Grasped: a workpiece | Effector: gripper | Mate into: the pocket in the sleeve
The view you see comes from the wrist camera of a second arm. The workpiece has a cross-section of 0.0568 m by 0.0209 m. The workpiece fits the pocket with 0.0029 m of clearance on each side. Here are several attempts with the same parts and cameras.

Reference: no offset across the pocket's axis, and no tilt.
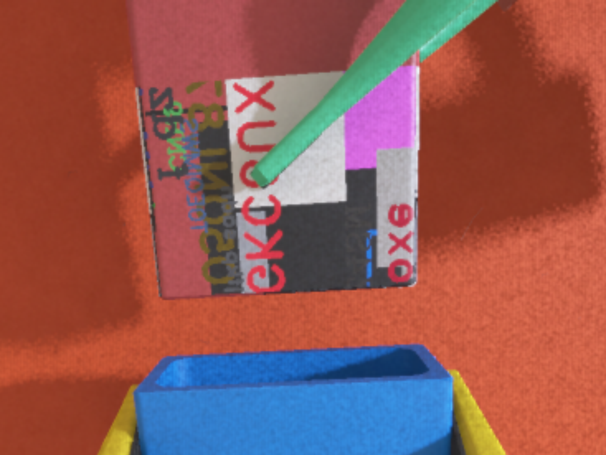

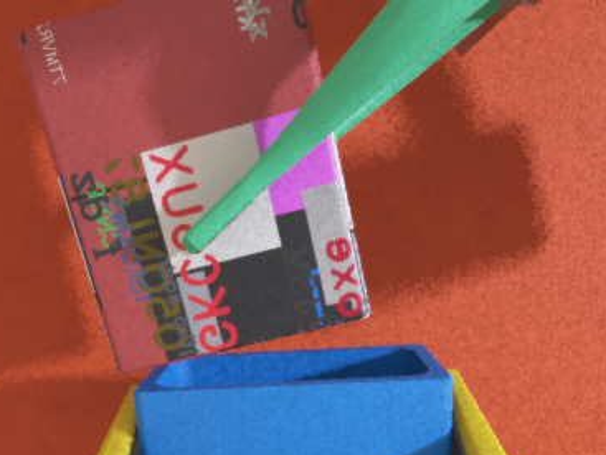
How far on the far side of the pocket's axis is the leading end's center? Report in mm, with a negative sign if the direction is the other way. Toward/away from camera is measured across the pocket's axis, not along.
-5.1
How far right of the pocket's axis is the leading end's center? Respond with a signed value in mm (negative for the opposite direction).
-10.2
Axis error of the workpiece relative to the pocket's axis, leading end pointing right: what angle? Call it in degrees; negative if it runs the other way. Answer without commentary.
10

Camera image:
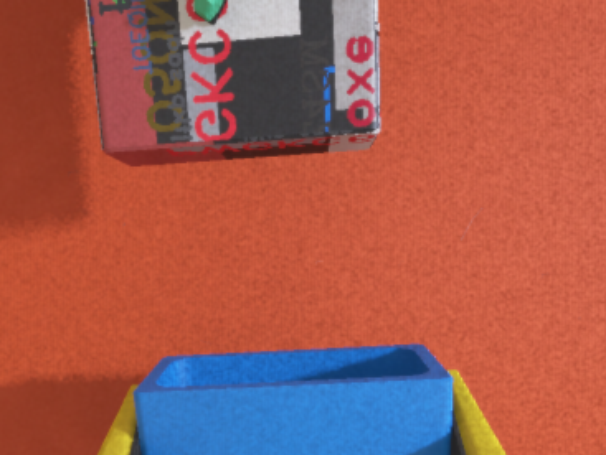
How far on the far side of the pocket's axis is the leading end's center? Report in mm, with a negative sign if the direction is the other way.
-1.9
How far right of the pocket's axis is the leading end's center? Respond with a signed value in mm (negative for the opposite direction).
-7.9

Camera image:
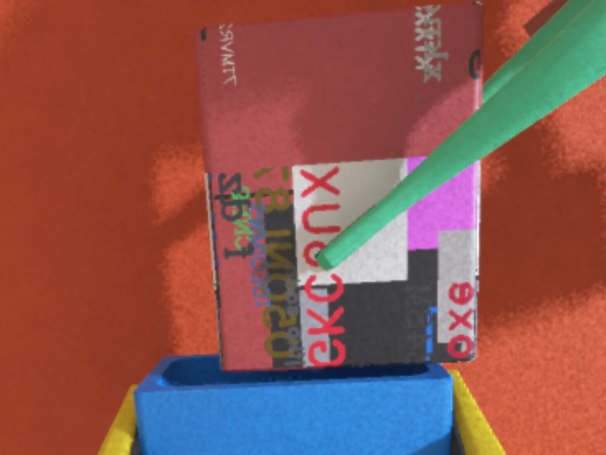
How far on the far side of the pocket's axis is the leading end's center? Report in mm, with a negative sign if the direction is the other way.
-1.7
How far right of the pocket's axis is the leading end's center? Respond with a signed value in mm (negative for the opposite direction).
12.8
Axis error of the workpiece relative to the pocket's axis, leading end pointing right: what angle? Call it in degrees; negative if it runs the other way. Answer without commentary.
0

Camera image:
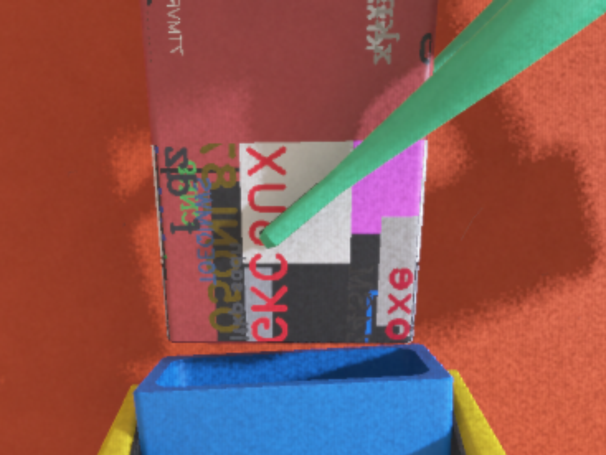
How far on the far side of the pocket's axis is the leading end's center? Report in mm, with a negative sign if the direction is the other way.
3.5
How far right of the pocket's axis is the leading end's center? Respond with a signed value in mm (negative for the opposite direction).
0.1
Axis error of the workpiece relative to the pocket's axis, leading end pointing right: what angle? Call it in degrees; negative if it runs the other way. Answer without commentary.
-3

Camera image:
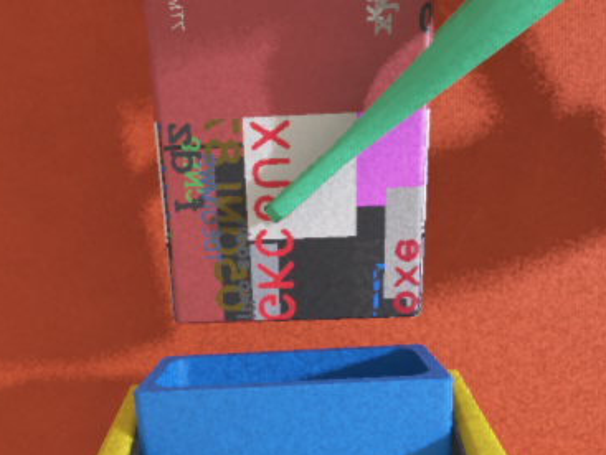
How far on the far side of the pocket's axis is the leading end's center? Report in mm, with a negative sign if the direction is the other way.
4.3
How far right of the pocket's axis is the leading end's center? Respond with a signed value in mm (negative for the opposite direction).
1.8
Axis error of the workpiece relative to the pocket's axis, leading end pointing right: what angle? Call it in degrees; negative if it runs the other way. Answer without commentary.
-1

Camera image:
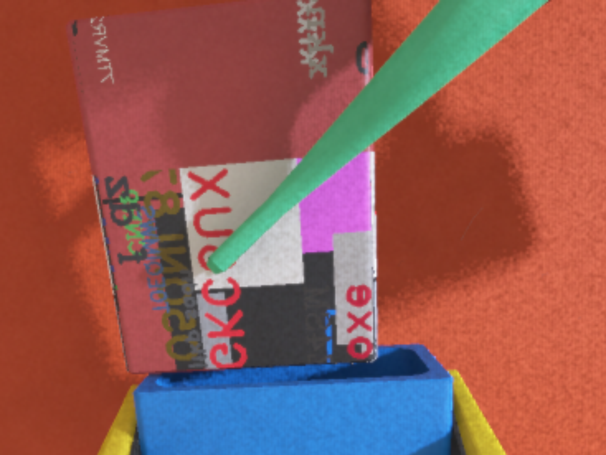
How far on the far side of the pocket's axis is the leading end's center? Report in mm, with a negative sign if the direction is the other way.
-2.2
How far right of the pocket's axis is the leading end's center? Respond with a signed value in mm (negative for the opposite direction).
-8.8
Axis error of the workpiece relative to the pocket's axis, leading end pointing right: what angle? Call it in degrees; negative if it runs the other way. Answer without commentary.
1

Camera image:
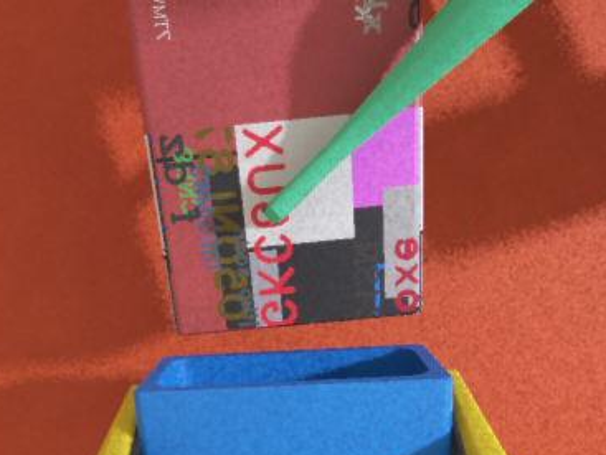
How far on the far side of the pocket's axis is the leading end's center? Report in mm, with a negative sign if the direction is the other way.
3.8
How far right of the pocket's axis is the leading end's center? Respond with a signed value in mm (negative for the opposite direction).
1.9
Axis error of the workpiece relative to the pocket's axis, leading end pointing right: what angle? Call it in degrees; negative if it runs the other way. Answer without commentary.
2
